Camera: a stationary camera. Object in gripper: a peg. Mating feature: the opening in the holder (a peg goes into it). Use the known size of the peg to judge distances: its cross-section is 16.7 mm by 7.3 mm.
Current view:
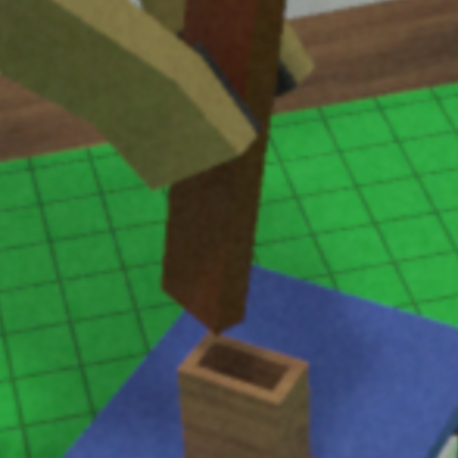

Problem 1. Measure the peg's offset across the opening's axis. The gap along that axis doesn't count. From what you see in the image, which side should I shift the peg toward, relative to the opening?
The right
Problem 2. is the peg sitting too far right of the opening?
no
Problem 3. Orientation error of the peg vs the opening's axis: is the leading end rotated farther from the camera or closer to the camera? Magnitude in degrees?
Farther, 1°
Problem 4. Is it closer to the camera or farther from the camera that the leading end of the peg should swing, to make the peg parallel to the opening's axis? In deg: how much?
Closer, 1°
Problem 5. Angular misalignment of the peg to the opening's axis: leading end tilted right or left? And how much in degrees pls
Left, 8°
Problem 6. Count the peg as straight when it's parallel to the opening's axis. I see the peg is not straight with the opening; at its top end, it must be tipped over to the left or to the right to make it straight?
It must be tipped to the left.
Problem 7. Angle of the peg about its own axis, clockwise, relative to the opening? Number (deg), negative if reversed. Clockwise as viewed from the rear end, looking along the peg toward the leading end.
20
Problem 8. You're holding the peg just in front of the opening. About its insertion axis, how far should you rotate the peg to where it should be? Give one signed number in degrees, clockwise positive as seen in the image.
-20°
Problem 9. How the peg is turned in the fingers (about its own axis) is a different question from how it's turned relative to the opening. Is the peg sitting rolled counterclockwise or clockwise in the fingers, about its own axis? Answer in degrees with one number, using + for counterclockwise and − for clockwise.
-21
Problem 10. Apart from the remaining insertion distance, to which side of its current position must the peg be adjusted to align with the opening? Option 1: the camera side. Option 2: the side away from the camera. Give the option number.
1
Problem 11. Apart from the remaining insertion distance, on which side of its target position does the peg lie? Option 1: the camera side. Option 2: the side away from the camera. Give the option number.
2
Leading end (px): [201, 305]
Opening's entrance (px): [242, 366]
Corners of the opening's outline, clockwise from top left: [213, 341], [291, 367], [272, 391], [194, 365]
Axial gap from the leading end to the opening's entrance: 12.4 mm
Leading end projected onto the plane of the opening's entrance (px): [205, 352]
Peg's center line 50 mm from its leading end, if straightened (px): [186, 88]
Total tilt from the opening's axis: 8°
